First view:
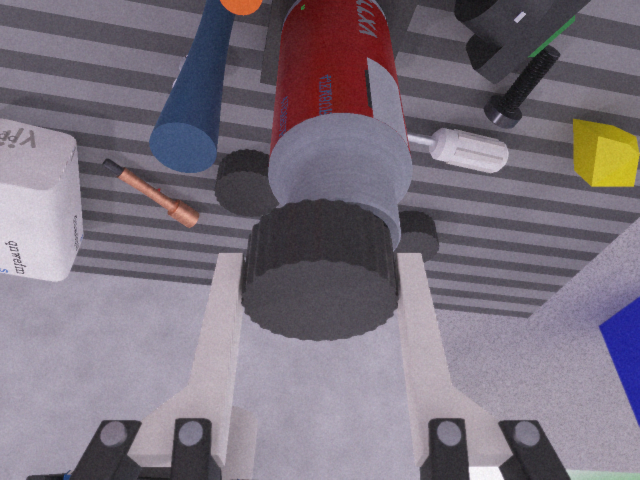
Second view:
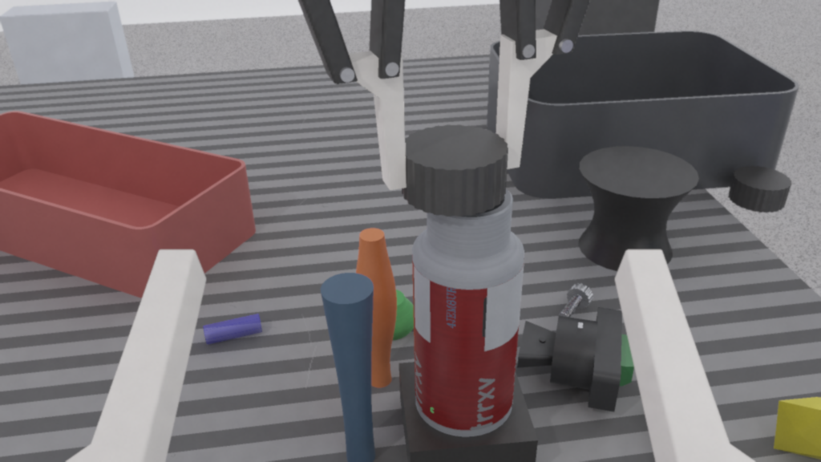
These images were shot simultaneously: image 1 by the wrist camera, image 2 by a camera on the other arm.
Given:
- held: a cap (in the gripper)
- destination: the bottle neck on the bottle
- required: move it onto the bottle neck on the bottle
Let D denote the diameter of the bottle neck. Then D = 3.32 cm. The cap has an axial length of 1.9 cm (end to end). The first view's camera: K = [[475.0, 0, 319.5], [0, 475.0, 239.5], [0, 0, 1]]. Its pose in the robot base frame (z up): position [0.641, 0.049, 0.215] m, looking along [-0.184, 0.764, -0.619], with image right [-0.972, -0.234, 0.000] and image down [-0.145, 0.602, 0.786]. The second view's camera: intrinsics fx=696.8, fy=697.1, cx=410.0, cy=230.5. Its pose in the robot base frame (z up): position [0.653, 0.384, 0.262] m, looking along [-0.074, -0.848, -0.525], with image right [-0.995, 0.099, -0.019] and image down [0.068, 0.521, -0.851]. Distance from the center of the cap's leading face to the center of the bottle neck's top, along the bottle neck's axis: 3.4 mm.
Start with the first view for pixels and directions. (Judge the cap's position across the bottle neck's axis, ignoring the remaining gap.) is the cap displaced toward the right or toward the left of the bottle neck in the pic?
toward the left

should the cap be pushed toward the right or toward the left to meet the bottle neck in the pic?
toward the right

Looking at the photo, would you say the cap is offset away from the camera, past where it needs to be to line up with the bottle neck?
No

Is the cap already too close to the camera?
Yes
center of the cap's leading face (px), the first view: (319, 247)
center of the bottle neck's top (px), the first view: (342, 240)
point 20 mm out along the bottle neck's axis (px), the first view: (344, 301)
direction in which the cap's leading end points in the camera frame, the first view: [0.00, -0.79, 0.62]
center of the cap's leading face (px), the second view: (453, 190)
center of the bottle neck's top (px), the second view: (469, 196)
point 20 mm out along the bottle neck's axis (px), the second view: (470, 149)
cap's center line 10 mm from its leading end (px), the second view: (453, 166)
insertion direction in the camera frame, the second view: [0.02, 0.85, 0.53]
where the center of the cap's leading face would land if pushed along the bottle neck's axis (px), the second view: (453, 198)
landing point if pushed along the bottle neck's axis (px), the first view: (319, 238)

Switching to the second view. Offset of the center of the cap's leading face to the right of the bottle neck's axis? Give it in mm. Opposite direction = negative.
-6.2

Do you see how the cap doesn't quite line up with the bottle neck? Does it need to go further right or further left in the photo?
It needs to go further right.

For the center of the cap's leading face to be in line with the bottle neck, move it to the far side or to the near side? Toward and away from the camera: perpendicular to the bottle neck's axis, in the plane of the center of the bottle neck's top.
far side
